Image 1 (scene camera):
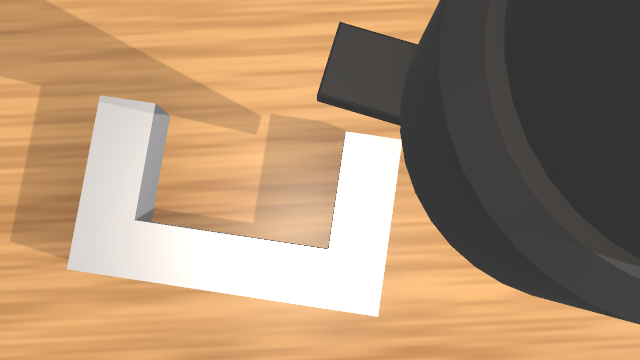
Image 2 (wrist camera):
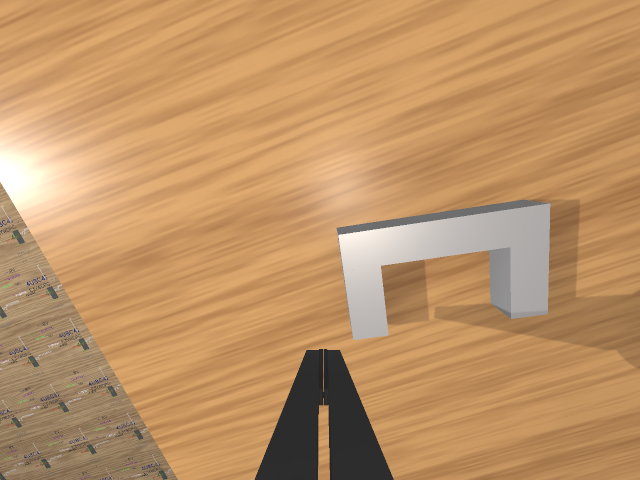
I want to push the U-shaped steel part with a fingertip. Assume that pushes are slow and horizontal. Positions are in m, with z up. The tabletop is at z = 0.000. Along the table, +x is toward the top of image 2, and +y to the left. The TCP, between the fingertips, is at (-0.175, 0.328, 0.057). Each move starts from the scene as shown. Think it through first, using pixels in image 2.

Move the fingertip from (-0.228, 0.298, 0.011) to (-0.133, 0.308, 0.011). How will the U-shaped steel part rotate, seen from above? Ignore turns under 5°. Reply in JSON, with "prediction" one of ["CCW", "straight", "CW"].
Center of mass: (438, 257)
Path: (365, 383) to (356, 251)
Looking along the push, its line passes 0.051 m left of the center of mass.
Pushing on the left turns it clockwise.
Answer: {"prediction": "CW"}

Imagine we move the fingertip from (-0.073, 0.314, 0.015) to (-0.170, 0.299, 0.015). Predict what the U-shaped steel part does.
Center of mass: (438, 257)
Path: (347, 150) to (368, 310)
Looking along the push, its line passes 0.048 m right of the center of mass.
Pushing on the right turns it counterclockwise.
Answer: It slides, and turns counterclockwise by about 35° (seen from above).

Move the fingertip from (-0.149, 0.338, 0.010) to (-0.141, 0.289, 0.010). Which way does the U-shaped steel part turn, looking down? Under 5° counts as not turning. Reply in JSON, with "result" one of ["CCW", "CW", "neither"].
Center of mass: (438, 257)
Path: (307, 275) to (384, 263)
The line of the push goes through the center of mass.
That leaves almost no lever to turn it.
Answer: {"result": "neither"}

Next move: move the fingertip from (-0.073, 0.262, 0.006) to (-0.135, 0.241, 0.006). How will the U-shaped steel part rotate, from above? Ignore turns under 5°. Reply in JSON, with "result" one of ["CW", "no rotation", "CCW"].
Center of mass: (438, 257)
Path: (434, 151) to (459, 252)
Looking along the push, its line passes 0.015 m left of the center of mass.
Pushing on the left turns it clockwise.
Answer: {"result": "CW"}

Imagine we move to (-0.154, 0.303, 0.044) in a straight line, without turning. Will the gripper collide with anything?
Path of the gripper's tip: (323, 355) to (370, 306)
Height above the table: 0.057 m to 0.044 m
Nothing is in the way.
Answer: No.

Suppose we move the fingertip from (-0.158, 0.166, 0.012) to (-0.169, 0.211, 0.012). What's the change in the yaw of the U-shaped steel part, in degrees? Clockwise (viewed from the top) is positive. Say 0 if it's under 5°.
Center of mass: (438, 257)
Path: (579, 291) to (505, 306)
Looking along the push, its line passes 0.042 m left of the center of mass.
Pushing on the left turns it clockwise.
Answer: 13
